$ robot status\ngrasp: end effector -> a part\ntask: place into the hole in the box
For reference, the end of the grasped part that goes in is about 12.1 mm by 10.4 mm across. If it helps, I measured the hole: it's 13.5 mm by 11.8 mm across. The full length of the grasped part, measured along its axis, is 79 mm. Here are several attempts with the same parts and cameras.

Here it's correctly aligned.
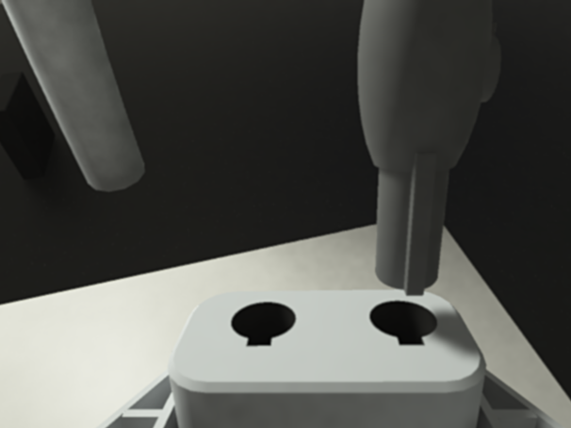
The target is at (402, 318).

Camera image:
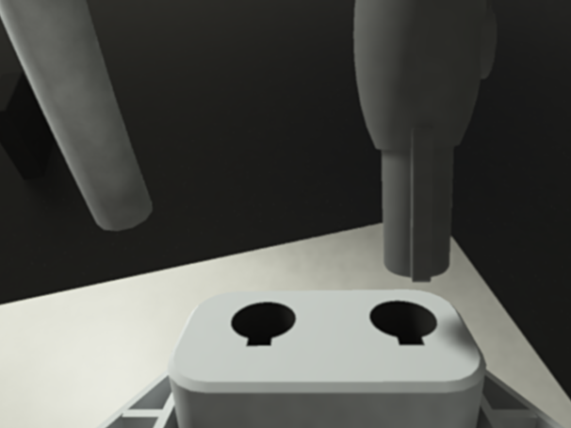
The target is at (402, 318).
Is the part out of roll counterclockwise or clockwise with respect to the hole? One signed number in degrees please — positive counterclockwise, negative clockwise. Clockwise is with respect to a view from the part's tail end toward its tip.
-6.3
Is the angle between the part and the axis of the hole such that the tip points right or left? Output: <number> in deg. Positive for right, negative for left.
3.8
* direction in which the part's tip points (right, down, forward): [0.07, 0.96, 0.29]

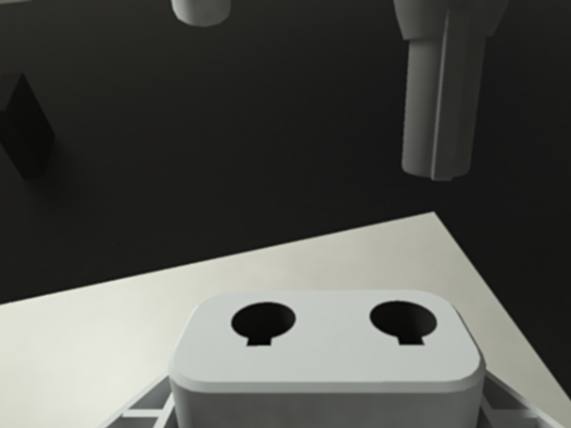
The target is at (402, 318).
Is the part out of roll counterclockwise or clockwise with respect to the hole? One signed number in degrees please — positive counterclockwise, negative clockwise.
-6.0
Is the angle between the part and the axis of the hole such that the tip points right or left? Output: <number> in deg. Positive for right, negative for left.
0.0
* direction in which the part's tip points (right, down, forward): [0.03, 0.93, 0.37]

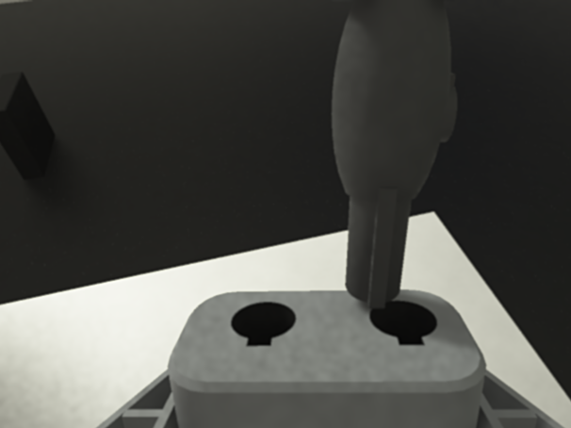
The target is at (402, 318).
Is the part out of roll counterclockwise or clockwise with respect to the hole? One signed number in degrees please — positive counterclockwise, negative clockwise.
-0.8
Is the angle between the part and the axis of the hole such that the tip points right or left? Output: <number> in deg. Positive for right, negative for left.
-2.6
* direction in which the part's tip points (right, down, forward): [0.00, 0.91, 0.42]

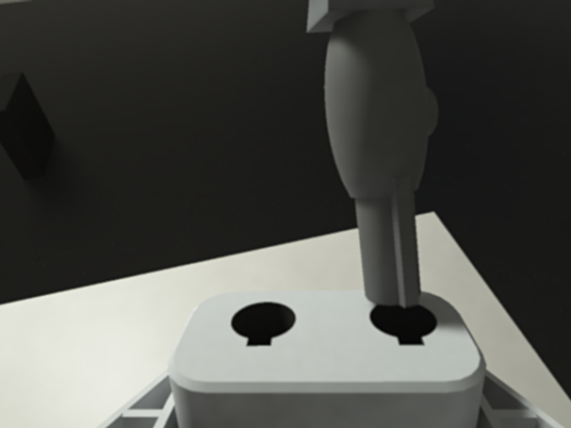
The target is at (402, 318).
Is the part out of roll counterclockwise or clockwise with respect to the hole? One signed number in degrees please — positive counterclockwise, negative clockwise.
19.3
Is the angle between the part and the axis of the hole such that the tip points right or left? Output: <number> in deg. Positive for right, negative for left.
8.0
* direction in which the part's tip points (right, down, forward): [0.12, 0.98, 0.18]

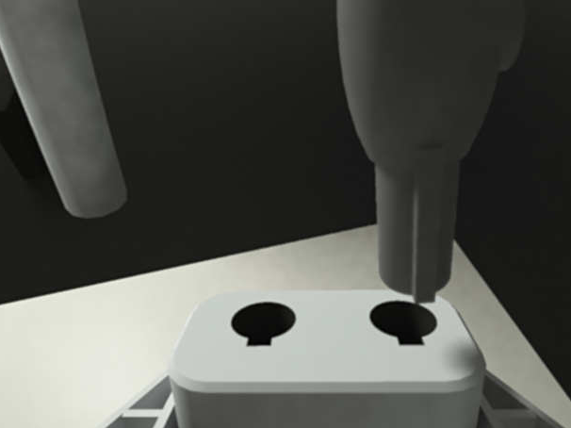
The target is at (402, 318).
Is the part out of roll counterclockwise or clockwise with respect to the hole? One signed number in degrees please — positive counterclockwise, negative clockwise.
0.0
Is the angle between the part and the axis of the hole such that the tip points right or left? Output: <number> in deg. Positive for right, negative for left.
2.6
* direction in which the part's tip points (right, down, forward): [0.12, 0.85, 0.50]

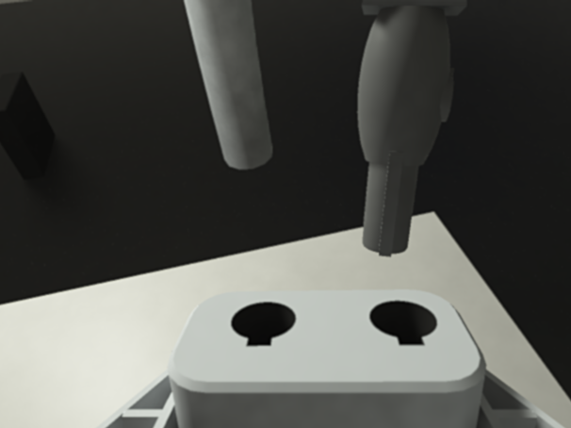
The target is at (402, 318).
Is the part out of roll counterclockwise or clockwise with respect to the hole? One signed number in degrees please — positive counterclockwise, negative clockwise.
-9.0
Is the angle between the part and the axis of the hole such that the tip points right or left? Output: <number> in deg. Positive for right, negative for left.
-3.3
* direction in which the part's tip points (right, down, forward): [-0.04, 0.95, 0.32]

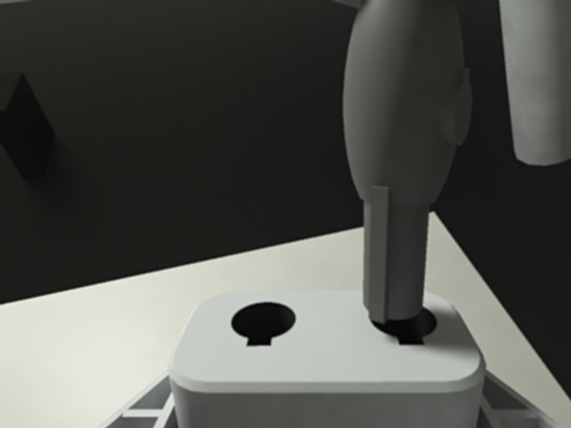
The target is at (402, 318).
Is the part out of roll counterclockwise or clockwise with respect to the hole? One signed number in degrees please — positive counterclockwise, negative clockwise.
-32.7
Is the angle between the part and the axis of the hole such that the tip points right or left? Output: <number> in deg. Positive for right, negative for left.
1.0
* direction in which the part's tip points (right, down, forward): [0.03, 0.95, 0.31]
